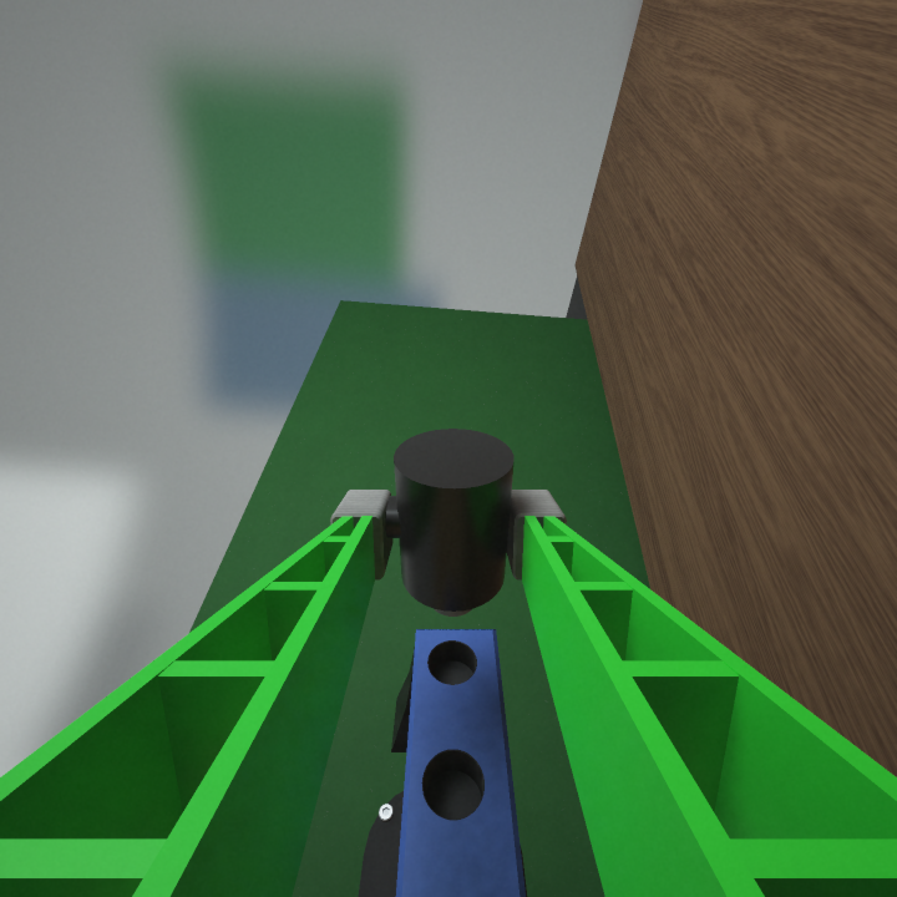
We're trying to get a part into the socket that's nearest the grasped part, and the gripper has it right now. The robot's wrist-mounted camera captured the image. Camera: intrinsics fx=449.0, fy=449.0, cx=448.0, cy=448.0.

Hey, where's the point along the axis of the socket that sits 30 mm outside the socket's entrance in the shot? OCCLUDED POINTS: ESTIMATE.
[452, 579]
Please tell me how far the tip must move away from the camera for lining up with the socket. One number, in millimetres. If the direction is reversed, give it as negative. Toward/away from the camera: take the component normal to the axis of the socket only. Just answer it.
1.7
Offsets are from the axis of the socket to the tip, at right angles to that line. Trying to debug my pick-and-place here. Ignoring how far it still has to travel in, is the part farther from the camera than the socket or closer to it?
Closer
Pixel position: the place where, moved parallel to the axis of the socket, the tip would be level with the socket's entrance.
[452, 667]
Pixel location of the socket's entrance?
[452, 661]
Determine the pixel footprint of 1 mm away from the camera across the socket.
3.3
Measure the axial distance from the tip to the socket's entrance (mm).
26.0 mm
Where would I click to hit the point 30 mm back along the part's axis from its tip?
[453, 492]
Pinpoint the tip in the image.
[452, 597]
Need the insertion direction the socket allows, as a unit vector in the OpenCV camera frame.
[0.00, 0.88, 0.48]
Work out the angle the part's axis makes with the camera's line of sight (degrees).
43 deg
